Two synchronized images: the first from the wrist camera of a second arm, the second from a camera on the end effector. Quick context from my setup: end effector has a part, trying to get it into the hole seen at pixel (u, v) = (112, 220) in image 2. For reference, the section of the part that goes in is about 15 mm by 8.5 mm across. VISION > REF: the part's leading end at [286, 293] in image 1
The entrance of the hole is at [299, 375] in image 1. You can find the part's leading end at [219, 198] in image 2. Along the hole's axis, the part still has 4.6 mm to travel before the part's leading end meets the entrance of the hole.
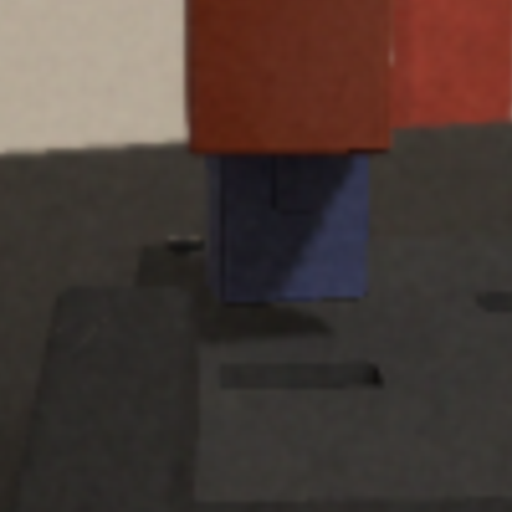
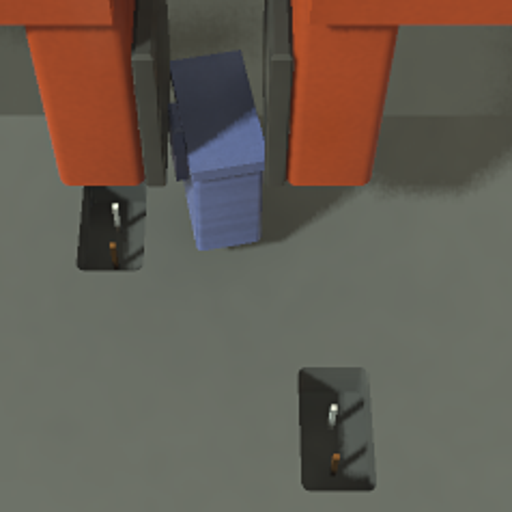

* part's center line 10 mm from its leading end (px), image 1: [286, 195]
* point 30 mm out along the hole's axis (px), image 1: [299, 53]
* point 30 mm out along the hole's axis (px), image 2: [89, 86]
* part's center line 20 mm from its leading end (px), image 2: [217, 110]
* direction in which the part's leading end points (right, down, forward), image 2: [0.00, 0.58, 0.82]
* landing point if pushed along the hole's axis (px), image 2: [219, 216]
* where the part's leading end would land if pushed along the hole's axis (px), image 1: [286, 336]

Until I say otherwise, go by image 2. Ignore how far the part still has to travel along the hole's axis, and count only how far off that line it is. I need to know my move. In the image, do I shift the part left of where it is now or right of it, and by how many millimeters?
Left of it, 14.5 mm

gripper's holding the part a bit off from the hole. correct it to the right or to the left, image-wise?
to the left

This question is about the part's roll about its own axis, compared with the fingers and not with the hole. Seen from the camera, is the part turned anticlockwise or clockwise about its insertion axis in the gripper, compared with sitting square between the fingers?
Anticlockwise

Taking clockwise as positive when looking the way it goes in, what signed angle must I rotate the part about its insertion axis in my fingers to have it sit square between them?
11°

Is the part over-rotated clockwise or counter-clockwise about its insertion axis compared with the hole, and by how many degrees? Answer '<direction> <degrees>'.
counter-clockwise 11

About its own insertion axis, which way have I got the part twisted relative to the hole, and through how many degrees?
Counterclockwise, through 11 degrees.

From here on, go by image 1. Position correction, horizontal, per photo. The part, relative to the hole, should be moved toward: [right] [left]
Right

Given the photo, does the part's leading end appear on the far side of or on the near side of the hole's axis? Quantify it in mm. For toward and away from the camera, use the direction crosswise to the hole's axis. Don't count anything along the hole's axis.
far side, 14.5 mm

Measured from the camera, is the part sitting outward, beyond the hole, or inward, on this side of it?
Outward
